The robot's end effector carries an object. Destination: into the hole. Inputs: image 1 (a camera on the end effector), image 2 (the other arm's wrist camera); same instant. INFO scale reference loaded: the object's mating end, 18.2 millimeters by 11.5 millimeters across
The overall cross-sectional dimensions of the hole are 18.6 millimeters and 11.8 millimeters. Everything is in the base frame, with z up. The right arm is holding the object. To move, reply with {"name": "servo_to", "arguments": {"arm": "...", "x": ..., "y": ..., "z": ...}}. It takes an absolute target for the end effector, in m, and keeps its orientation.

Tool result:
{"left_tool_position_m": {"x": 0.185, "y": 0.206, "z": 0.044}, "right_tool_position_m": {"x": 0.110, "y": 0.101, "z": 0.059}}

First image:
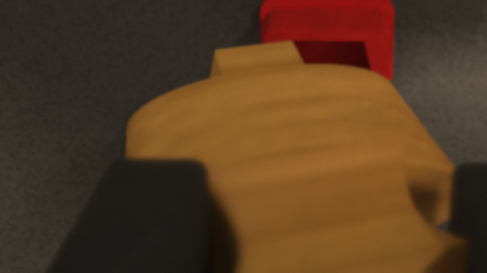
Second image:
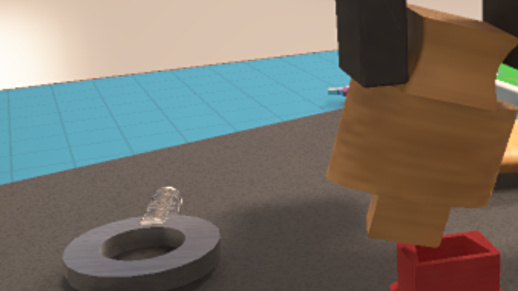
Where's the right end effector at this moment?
{"x": 0.110, "y": 0.101, "z": 0.059}

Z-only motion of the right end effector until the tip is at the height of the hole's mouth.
{"name": "servo_to", "arguments": {"arm": "right", "x": 0.110, "y": 0.101, "z": 0.054}}

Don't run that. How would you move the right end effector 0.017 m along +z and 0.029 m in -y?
{"name": "servo_to", "arguments": {"arm": "right", "x": 0.110, "y": 0.072, "z": 0.076}}
